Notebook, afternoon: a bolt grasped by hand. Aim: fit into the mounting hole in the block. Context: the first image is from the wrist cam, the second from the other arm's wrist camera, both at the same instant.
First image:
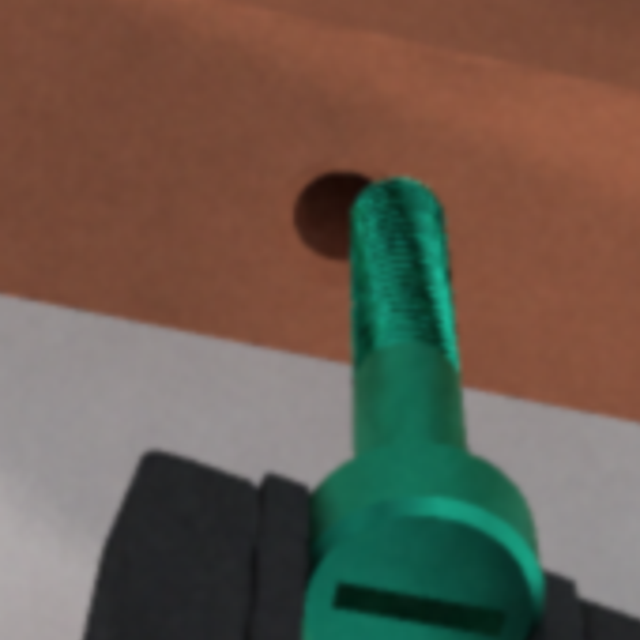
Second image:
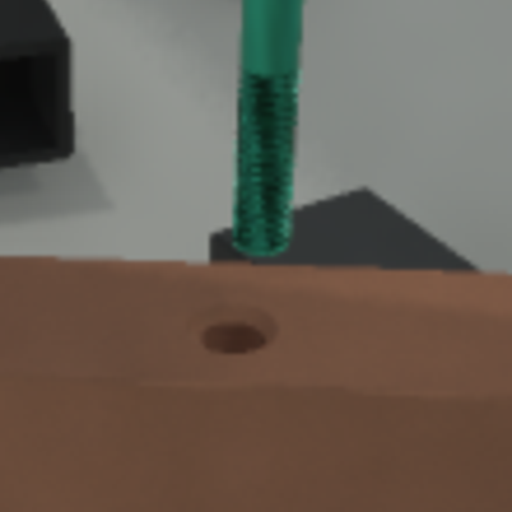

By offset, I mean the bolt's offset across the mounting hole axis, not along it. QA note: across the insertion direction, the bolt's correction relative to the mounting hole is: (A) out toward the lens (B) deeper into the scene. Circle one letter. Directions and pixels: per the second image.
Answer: A
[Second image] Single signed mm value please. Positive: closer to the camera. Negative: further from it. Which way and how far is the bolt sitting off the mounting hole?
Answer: -4
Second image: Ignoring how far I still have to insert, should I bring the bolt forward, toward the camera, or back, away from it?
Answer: I should bring it forward.
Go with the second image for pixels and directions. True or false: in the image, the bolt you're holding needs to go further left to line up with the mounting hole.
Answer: True
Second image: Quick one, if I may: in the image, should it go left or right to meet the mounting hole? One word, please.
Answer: left
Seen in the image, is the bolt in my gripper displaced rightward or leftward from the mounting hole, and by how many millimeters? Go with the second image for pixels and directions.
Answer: Rightward, 3 mm
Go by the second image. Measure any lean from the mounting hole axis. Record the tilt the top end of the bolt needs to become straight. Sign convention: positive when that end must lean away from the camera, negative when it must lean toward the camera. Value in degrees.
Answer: 3°
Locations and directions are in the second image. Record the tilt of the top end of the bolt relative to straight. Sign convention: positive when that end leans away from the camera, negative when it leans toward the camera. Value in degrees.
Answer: -3°
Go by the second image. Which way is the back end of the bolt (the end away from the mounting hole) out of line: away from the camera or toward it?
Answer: Toward it
